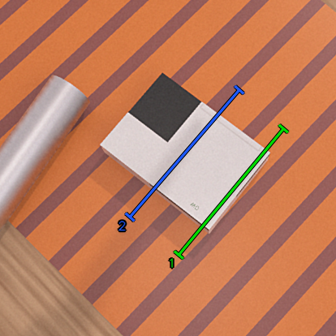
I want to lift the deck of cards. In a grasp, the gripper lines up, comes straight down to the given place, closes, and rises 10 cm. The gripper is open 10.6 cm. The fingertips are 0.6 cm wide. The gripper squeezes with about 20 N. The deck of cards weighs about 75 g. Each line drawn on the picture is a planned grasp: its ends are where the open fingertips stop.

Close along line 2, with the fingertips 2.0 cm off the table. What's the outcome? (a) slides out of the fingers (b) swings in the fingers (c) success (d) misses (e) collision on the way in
d
